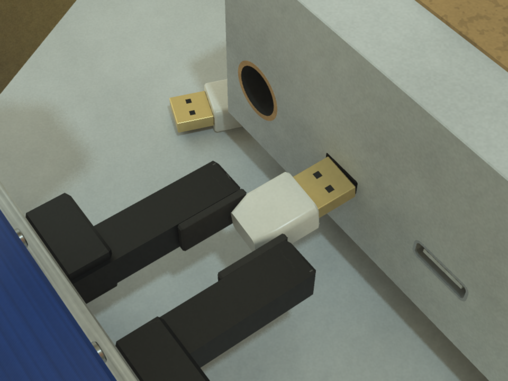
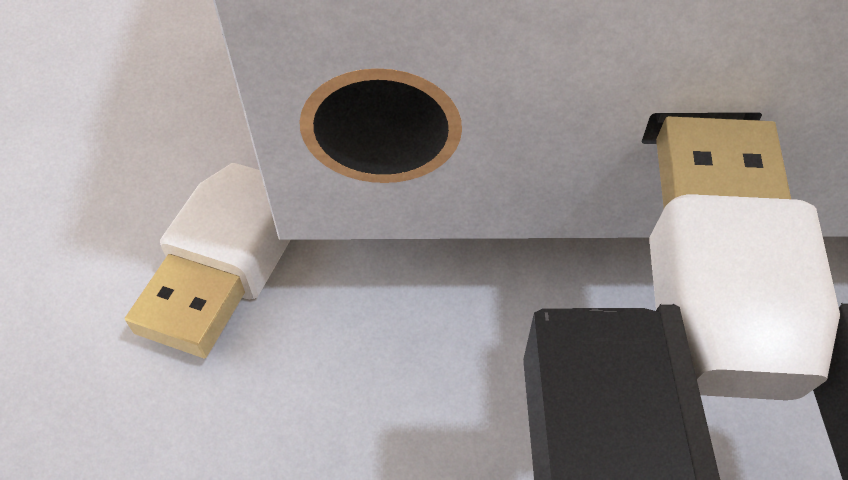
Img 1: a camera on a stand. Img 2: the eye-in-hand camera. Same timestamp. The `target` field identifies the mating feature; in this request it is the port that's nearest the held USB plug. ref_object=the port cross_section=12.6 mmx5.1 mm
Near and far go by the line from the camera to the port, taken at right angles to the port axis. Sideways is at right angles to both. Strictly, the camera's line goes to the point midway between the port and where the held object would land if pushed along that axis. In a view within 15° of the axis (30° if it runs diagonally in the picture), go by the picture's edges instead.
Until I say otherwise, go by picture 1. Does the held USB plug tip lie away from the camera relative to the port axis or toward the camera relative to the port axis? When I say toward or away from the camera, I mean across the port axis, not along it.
toward
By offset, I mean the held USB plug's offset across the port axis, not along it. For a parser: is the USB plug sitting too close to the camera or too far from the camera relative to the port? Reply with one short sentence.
It is too close to the camera.
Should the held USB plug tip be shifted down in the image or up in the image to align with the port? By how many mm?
1 mm up
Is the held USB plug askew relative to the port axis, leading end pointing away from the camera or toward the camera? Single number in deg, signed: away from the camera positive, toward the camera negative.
-7
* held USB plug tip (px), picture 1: [341, 176]
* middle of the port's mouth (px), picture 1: [341, 173]
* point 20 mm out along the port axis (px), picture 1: [279, 209]
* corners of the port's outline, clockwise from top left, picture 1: [326, 151], [357, 182], [355, 194], [325, 164]
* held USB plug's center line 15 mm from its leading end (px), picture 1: [293, 204]
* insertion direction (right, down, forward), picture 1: [0.81, -0.47, 0.36]
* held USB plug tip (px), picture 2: [714, 129]
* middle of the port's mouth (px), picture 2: [700, 128]
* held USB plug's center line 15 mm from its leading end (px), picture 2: [732, 245]
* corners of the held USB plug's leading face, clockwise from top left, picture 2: [666, 114], [776, 119], [760, 144], [655, 139]
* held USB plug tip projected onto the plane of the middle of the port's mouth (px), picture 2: [712, 124]
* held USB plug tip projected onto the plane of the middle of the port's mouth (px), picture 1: [344, 174]
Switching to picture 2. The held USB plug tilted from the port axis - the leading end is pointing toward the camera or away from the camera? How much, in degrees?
4° toward
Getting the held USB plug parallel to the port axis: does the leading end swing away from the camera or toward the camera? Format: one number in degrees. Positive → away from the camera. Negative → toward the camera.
4
